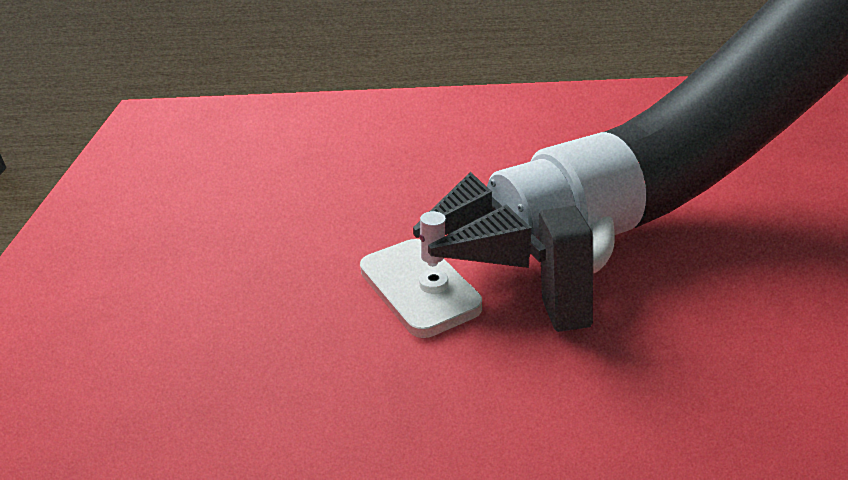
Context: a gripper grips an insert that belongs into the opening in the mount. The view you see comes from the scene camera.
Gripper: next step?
It's lined up and straight, so guide it straight in.
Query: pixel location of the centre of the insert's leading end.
[432, 263]
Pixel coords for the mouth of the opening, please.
[433, 277]
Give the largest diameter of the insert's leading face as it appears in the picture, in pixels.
11 px
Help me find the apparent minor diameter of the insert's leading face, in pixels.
6 px
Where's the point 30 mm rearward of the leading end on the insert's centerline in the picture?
[432, 224]
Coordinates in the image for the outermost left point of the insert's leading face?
[427, 263]
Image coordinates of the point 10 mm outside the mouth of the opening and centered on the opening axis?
[433, 265]
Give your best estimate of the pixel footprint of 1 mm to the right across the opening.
1.5
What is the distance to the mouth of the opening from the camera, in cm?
45.1 cm
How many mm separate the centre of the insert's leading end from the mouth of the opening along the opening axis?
11.6 mm
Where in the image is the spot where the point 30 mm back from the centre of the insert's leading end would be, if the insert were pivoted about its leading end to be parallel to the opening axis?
[431, 225]
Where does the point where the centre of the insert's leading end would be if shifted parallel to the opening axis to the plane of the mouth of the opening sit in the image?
[433, 277]
